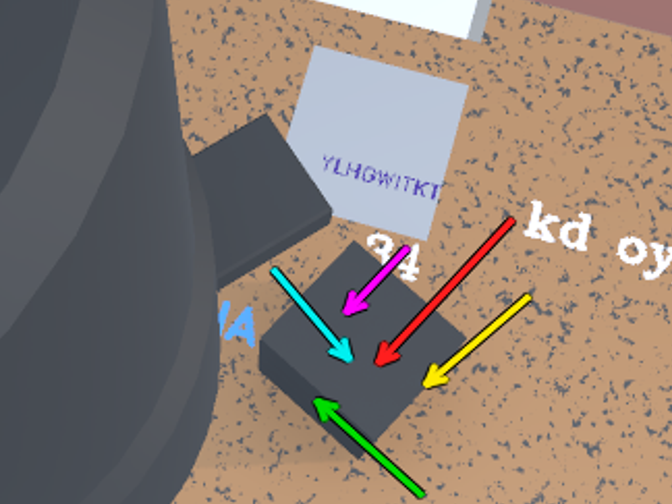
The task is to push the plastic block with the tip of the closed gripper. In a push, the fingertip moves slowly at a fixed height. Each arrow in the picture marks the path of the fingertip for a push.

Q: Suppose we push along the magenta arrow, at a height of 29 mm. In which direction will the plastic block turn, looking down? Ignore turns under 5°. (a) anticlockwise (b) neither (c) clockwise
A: a
